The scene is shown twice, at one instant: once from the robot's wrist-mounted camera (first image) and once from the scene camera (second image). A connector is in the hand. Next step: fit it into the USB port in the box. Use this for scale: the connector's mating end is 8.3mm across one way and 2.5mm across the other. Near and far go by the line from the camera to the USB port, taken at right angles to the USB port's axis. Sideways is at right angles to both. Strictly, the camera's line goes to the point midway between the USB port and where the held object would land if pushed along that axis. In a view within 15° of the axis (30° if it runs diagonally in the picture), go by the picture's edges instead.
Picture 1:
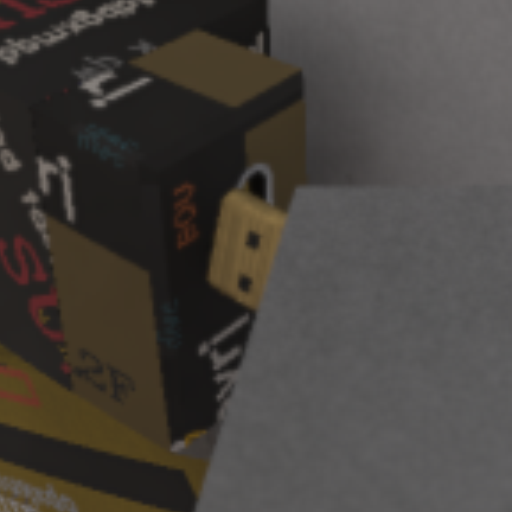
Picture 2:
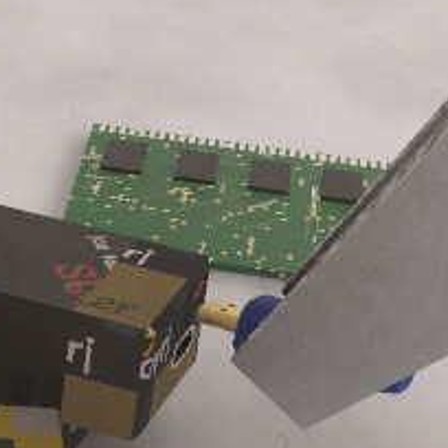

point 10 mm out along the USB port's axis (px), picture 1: [364, 268]
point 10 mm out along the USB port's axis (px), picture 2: [247, 363]
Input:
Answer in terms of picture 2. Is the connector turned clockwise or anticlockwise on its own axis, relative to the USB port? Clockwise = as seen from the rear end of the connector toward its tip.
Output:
clockwise
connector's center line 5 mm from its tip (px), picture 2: [236, 319]
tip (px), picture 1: [223, 236]
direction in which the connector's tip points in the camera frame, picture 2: [-0.87, -0.31, 0.37]
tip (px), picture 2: [204, 309]
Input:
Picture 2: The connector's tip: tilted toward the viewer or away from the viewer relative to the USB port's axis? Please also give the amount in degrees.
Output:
away, 5°
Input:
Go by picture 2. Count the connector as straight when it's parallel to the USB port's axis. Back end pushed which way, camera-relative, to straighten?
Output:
Away from the camera.
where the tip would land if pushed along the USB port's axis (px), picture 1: [204, 227]
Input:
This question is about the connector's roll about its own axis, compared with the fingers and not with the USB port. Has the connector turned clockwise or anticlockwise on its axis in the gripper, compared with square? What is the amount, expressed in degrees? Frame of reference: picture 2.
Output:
clockwise, 23°
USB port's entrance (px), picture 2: [182, 346]
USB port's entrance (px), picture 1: [254, 220]
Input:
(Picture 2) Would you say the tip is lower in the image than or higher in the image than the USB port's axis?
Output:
higher
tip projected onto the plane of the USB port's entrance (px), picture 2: [192, 306]
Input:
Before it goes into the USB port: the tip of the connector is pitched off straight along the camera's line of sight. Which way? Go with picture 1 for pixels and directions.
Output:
Toward the lens
